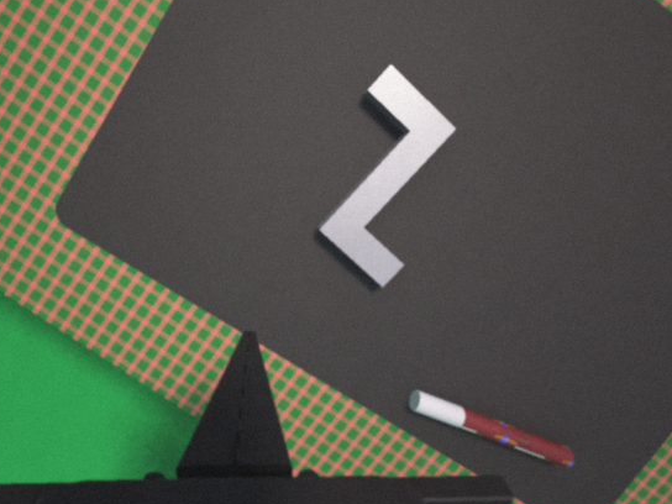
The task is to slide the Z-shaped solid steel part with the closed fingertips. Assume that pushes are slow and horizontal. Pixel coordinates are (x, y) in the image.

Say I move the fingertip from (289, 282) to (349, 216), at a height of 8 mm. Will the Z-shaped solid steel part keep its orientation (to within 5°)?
Yes.
